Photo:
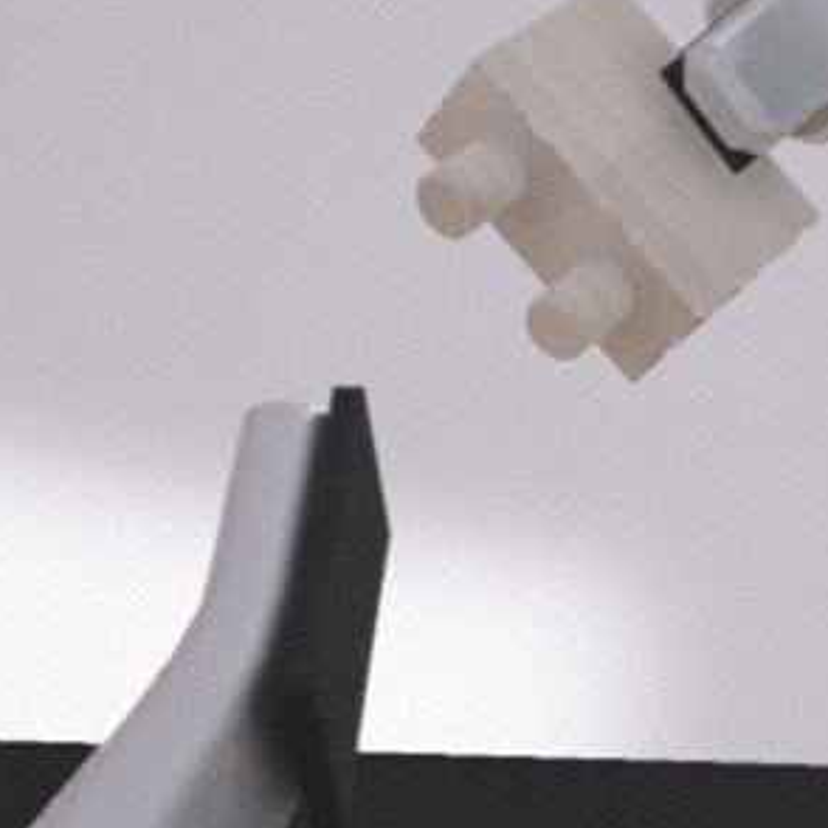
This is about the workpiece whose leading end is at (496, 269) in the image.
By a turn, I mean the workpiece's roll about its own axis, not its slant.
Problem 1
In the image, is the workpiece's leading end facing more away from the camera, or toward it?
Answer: Toward

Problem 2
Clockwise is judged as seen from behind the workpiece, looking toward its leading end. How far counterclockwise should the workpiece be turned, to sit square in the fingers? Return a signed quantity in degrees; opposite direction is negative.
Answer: 7

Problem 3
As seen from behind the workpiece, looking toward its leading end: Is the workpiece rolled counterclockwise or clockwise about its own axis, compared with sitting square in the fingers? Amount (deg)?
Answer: Clockwise, 7°

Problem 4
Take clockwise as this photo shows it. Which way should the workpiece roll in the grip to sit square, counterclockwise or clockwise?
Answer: Clockwise

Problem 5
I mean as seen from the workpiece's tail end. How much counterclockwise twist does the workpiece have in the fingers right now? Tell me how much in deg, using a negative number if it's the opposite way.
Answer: -7
